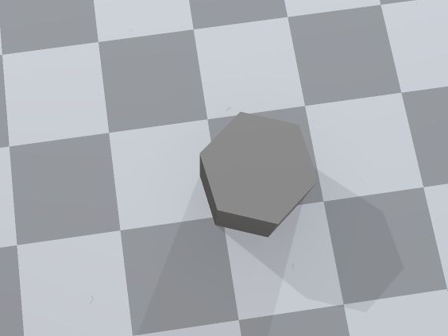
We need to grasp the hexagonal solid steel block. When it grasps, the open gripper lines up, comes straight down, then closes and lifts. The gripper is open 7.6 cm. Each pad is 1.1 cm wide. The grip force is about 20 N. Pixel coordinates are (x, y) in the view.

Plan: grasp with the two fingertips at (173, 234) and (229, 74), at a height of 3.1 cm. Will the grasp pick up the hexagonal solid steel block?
No
